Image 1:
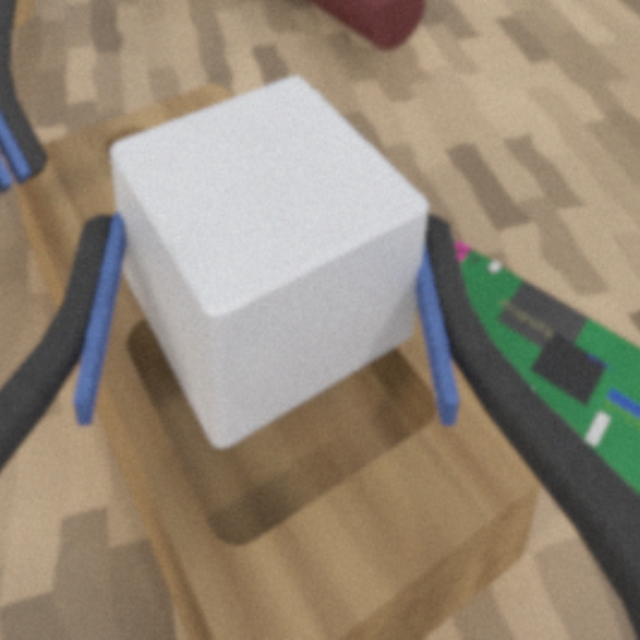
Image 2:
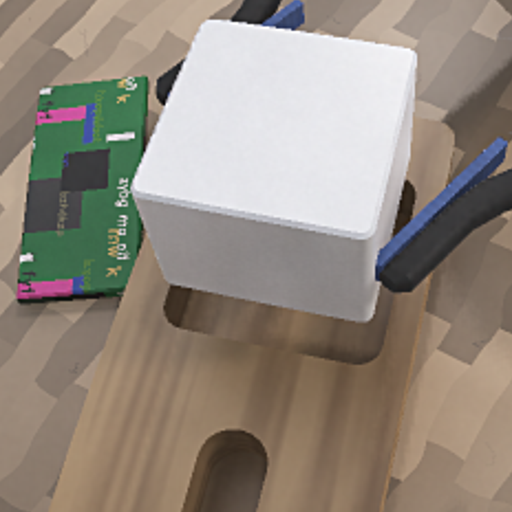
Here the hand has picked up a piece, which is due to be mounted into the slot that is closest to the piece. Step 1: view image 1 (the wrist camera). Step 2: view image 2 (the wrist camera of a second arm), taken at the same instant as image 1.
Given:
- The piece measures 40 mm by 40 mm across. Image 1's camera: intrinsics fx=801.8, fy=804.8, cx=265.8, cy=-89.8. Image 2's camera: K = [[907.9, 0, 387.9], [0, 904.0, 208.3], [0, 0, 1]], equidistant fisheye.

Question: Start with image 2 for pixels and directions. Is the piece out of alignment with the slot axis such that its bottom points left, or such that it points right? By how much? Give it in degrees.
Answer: 0°
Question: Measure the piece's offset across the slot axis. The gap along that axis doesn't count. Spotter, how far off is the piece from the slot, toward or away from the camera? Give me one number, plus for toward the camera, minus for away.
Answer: +2.5 mm
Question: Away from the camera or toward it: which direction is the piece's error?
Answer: Toward the camera.
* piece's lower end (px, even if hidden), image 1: (263, 300)
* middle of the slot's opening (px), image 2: (292, 248)
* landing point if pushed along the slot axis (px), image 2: (297, 258)
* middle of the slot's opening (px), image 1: (275, 369)
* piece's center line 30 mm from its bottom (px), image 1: (262, 176)
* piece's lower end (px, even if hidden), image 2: (291, 214)
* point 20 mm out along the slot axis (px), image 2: (285, 197)
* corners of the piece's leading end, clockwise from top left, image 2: (225, 121), (407, 152), (368, 321), (166, 281)
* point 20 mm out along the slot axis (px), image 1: (275, 296)
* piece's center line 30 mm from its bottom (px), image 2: (279, 119)
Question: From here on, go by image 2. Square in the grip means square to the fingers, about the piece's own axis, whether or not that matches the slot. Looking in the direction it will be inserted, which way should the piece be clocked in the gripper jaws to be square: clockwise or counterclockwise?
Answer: Clockwise
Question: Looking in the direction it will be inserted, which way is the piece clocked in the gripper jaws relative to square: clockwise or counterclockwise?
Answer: Counterclockwise
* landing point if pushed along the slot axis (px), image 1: (263, 364)
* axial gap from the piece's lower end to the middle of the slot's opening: 17.6 mm
